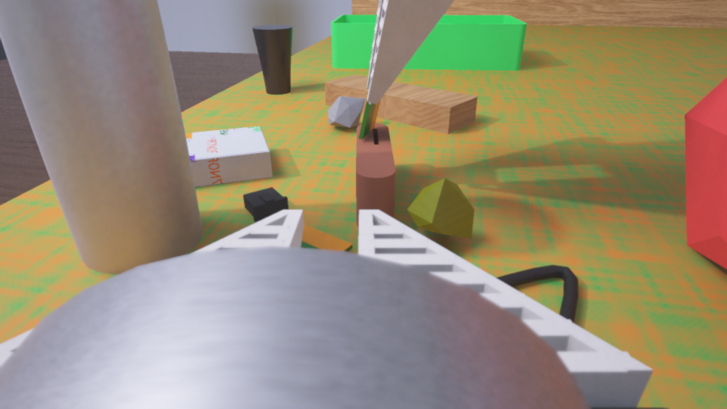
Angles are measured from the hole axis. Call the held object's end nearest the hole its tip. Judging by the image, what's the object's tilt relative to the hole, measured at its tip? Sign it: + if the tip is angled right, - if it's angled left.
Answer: -12°

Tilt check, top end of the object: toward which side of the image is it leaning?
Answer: Right

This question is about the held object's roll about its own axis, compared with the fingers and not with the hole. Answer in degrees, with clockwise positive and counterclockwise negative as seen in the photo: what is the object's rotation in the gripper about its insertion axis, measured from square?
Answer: +16°

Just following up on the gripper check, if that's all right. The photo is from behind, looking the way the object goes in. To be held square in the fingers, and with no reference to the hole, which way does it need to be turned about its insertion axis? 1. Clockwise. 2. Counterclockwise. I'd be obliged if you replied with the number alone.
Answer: 2

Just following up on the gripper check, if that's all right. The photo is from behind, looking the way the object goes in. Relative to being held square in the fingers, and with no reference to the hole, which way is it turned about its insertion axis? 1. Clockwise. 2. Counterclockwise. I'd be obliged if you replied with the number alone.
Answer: 1

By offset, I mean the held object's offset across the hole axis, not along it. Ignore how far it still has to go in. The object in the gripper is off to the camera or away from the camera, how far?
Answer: Away from the camera, 3 mm.

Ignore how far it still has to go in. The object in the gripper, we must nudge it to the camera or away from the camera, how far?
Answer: To the camera, 3 mm.

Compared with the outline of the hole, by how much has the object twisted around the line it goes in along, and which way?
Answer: Clockwise, 16°.

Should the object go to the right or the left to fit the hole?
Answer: It should go to the right.

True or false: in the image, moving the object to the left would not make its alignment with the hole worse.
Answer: False

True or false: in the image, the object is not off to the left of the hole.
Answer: False
